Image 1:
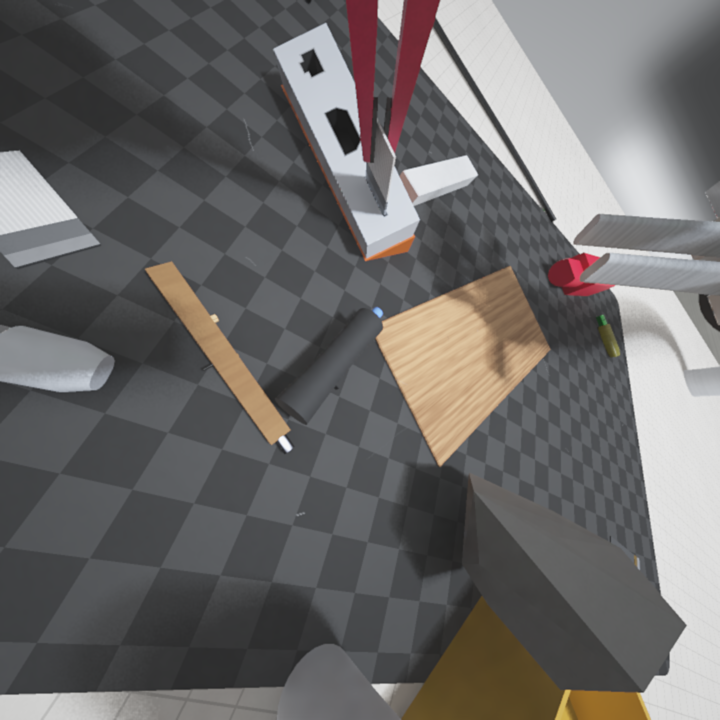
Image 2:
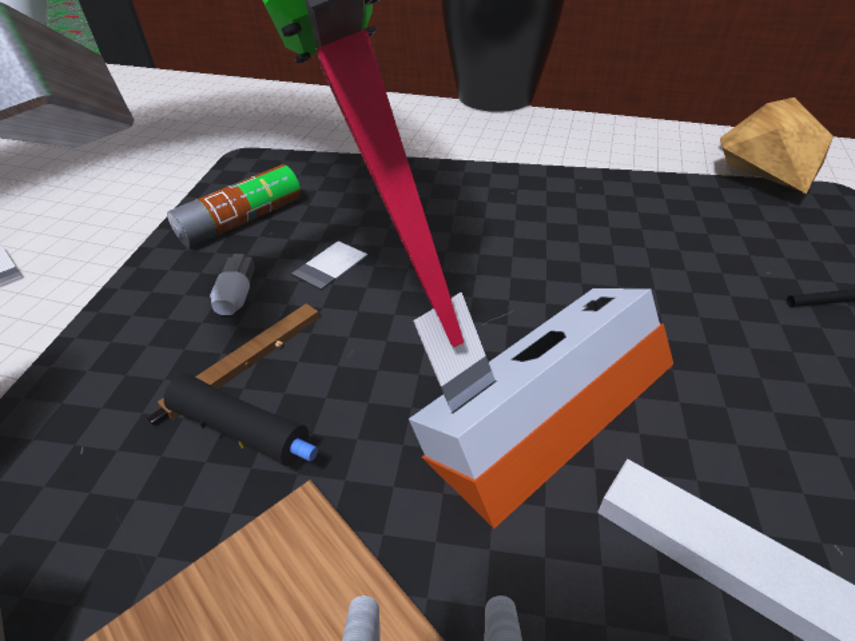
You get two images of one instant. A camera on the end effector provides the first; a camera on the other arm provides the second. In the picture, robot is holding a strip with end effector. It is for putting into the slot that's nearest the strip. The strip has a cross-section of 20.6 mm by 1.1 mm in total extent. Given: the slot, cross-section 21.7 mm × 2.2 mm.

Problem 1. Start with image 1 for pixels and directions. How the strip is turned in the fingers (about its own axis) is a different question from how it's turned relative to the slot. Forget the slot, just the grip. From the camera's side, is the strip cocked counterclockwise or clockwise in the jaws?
counterclockwise
